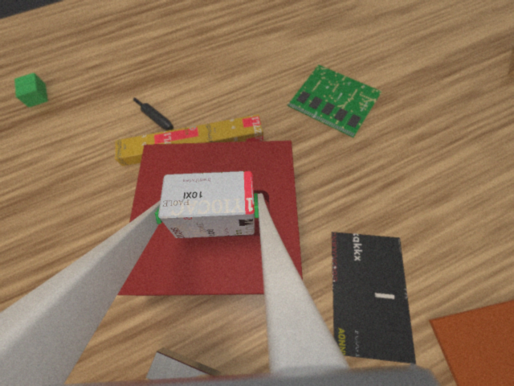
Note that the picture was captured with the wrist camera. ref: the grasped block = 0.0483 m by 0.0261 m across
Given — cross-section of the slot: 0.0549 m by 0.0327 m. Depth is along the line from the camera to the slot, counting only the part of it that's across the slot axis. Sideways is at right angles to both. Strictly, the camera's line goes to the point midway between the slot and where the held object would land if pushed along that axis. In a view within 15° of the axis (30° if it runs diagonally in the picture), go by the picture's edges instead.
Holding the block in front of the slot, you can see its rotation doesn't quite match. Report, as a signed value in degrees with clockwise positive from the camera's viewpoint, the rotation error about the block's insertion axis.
-3 degrees
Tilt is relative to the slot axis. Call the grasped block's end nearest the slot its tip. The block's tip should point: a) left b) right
b
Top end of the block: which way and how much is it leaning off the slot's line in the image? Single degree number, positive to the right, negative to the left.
5°
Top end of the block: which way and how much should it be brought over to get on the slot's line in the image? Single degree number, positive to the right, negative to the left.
-5°
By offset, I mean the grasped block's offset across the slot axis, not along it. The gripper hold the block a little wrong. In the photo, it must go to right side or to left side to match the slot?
Right side
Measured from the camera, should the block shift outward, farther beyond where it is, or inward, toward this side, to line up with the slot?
Outward
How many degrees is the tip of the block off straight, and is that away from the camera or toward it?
5°, toward the camera
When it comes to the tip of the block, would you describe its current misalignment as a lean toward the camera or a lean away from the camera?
Toward
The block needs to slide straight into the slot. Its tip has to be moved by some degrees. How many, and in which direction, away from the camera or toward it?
5 degrees, away from the camera.
